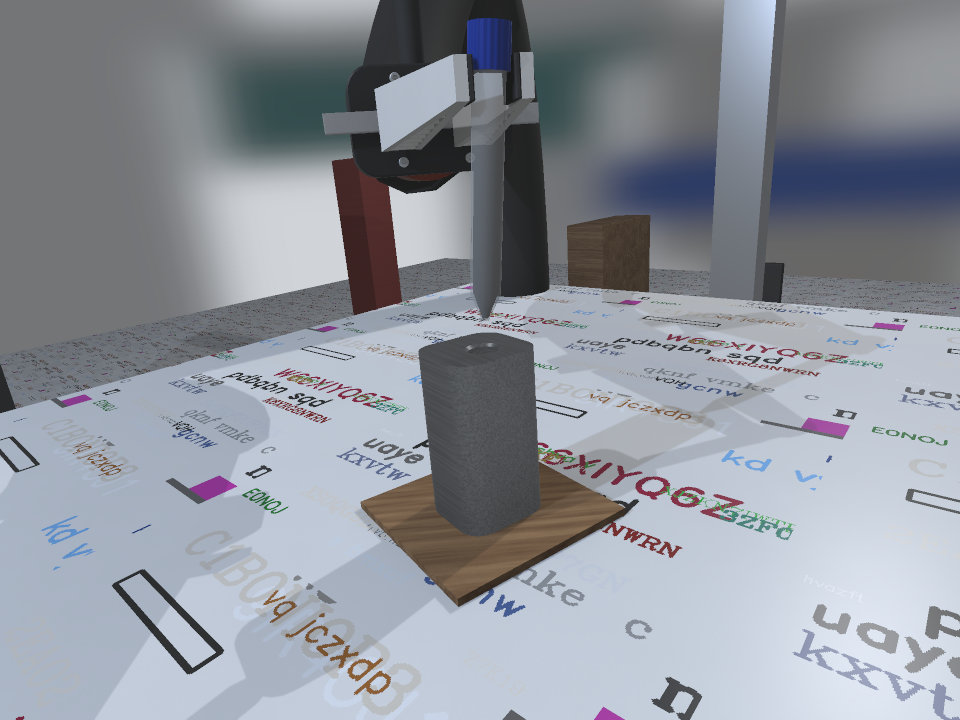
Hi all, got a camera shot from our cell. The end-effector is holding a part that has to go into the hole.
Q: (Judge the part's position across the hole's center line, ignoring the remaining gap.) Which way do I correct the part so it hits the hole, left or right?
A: left
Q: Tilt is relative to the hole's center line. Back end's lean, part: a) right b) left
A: a
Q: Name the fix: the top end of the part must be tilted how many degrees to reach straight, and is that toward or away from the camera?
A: 4 degrees away from the camera
